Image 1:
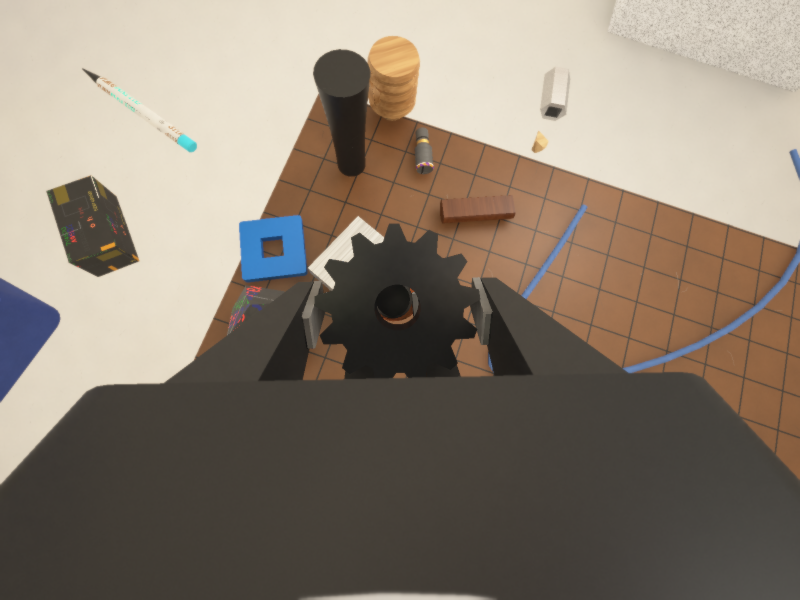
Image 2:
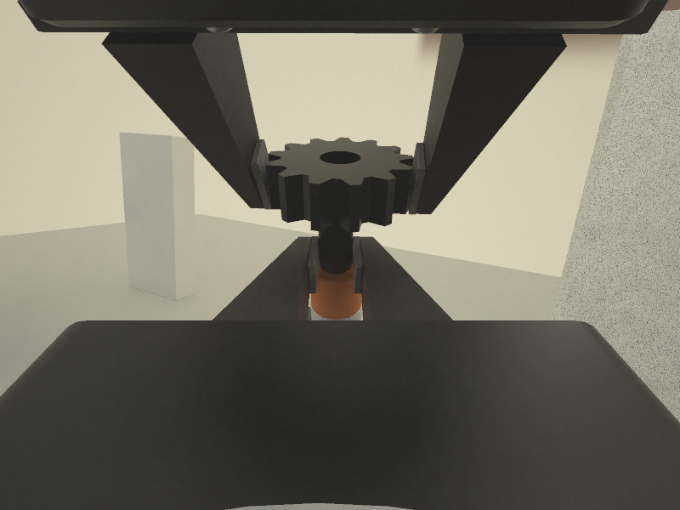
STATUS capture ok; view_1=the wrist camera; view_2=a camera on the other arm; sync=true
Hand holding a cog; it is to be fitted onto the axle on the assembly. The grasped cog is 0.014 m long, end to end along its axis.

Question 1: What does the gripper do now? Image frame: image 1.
Move the cog 2 mm left and 1 mm toward the top of the picture. Then push it straight on.
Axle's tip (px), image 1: (392, 299)
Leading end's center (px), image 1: (397, 303)
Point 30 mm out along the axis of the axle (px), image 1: (389, 309)
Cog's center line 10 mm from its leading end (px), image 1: (397, 306)
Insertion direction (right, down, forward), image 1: [0.00, -0.10, 0.99]
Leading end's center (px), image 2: (339, 199)
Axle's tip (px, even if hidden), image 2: (335, 207)
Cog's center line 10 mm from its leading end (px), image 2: (340, 169)
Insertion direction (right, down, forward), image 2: [0.00, 0.83, 0.56]
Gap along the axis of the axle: 4 mm
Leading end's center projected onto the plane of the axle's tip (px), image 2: (339, 209)
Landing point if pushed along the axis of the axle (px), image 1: (397, 302)
